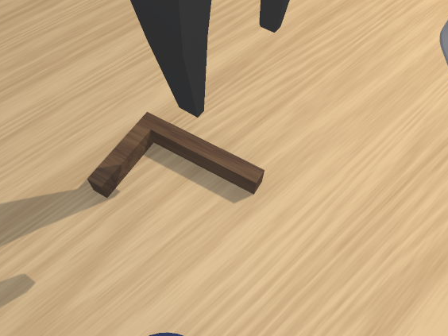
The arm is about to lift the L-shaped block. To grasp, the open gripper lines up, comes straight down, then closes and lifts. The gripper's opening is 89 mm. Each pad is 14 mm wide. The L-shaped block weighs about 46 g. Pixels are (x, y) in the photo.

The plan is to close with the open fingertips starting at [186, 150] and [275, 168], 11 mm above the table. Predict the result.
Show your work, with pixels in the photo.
Way in: a finger hits the L-shaped block at [184, 147].
Answer: A finger hits the L-shaped block on the way in.
